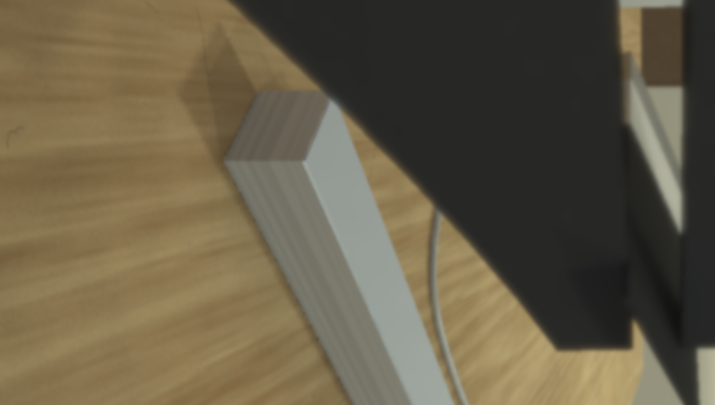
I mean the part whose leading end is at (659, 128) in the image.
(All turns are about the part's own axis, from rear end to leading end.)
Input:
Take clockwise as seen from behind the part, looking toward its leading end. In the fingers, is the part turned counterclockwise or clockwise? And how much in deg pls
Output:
17 deg counterclockwise
